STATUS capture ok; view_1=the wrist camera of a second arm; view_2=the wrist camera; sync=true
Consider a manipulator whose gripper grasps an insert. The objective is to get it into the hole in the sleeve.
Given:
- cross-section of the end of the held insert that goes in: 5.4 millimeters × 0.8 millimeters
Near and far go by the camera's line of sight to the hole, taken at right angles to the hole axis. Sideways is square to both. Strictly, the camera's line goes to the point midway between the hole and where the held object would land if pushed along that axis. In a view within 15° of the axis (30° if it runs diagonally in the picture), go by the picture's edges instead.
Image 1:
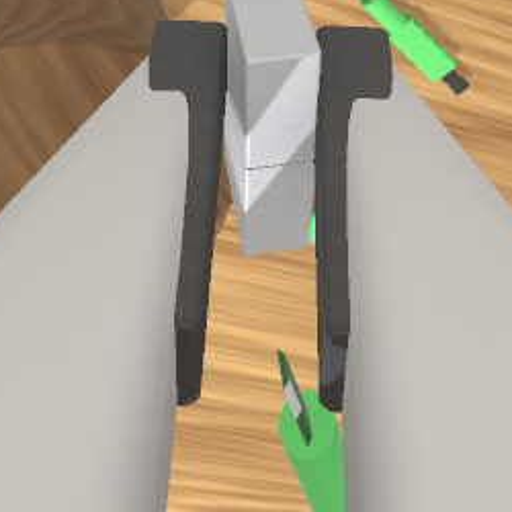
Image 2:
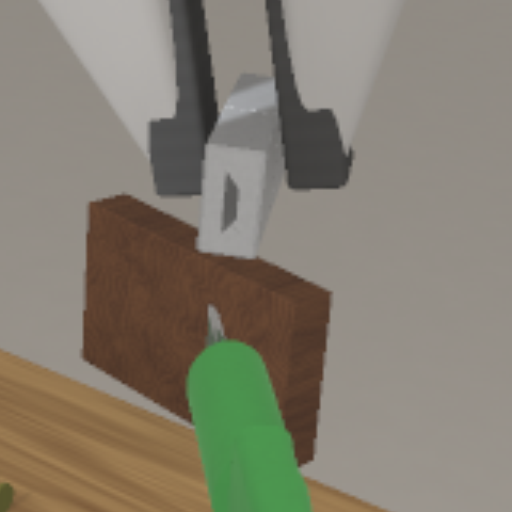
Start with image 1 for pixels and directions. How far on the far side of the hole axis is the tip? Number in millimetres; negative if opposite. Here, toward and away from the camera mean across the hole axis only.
1
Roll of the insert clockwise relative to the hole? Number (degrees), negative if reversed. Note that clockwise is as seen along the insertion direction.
-2
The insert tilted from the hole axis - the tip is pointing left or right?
left
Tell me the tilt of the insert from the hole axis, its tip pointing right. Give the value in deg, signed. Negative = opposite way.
-17
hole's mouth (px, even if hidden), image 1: [265, 200]
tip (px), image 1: [283, 368]
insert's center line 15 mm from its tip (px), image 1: [316, 446]
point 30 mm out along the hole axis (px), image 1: [259, 387]
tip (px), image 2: [212, 328]
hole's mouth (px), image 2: [230, 204]
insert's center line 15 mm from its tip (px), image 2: [234, 410]
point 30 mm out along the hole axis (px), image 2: [175, 339]
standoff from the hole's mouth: 27 mm
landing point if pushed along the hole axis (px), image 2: [255, 207]
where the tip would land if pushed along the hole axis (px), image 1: [291, 196]
